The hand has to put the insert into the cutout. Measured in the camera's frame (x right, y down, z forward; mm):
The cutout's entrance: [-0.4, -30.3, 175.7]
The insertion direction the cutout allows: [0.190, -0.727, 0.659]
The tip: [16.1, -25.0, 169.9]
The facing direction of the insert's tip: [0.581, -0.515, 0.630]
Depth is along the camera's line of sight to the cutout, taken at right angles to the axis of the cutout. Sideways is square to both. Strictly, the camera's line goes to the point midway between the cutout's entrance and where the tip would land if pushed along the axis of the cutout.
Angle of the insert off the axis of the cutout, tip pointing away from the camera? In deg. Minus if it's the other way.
+3.2
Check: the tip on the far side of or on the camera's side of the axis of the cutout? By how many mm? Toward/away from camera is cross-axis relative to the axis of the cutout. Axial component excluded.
3.6 mm to the camera's side
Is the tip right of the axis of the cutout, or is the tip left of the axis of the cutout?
right
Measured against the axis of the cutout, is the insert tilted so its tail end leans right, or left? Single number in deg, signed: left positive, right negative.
+25.6
